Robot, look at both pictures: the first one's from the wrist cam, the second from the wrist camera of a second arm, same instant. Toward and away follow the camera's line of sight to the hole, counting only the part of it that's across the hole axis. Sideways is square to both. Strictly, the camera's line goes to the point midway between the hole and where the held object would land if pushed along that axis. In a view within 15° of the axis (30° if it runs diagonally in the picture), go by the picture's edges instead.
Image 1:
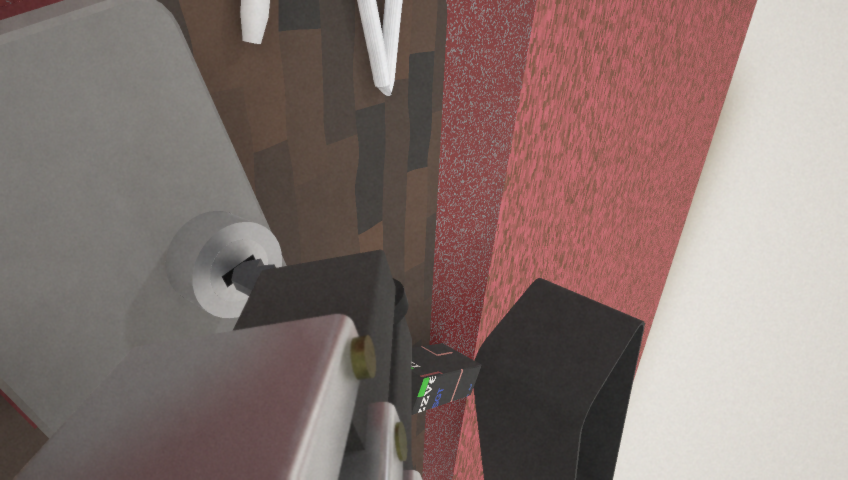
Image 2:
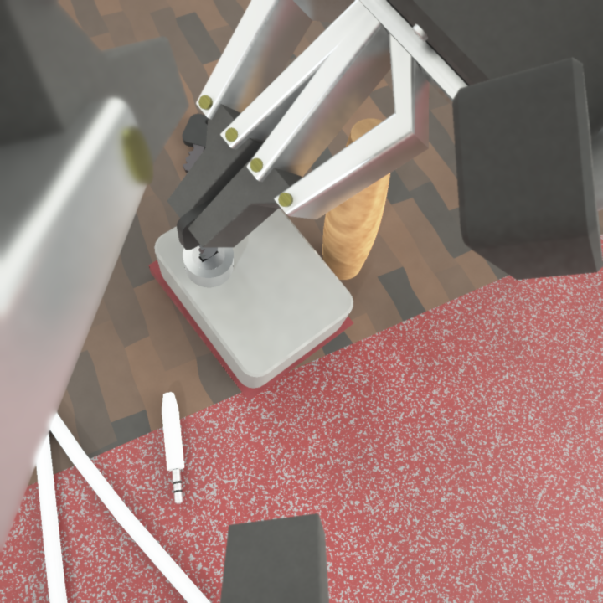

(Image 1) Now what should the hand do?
It's lined up and straight, so slide it straight in.
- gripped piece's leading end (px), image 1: (240, 269)
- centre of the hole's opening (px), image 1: (240, 270)
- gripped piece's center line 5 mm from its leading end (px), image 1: (254, 276)
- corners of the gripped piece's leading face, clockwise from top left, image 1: (234, 268), (243, 262), (247, 271), (238, 277)
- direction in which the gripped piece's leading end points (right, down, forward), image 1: [-0.76, -0.23, 0.61]
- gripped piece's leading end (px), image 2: (208, 254)
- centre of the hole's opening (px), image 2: (208, 254)
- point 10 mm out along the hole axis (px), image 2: (207, 244)
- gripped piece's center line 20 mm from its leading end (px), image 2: (206, 233)
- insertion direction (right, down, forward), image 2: [-0.13, 0.33, 0.93]
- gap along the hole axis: 0 mm
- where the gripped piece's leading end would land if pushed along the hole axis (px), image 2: (208, 255)
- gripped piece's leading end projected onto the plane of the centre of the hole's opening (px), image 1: (240, 269)
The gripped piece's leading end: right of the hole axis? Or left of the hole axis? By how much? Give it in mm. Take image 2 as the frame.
0 mm
